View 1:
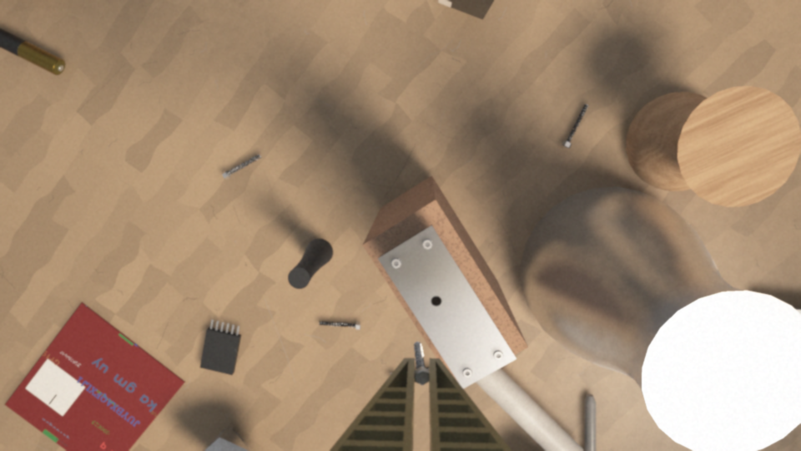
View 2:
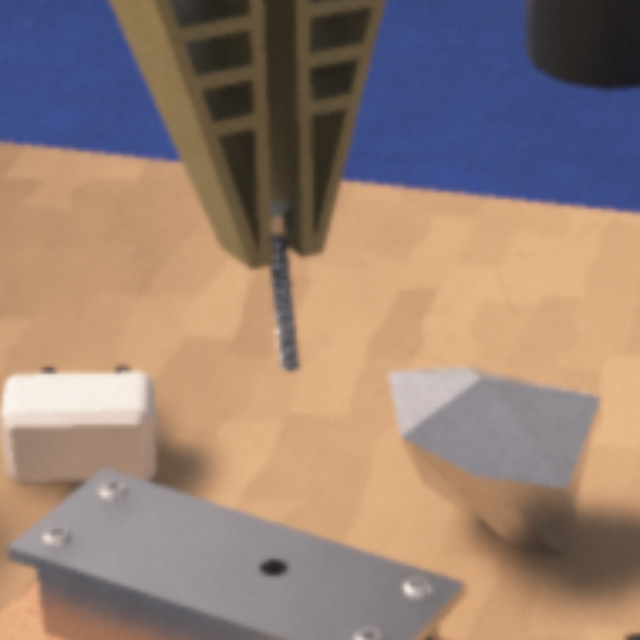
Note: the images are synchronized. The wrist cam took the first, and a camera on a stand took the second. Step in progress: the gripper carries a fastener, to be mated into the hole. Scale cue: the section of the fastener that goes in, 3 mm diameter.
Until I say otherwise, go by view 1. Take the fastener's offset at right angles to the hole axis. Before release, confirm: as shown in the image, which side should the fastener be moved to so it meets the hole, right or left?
Right

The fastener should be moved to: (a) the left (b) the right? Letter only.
b

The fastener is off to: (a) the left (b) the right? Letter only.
a

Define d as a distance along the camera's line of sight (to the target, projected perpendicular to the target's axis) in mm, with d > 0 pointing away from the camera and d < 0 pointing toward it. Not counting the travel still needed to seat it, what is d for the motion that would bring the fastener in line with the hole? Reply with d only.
-6.7

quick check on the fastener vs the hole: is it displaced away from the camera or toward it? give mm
away from the camera, 6.7 mm

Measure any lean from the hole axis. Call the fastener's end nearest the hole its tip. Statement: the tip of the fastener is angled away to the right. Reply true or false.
false

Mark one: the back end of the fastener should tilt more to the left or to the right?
left

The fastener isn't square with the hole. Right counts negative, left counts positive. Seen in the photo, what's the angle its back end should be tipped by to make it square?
4°
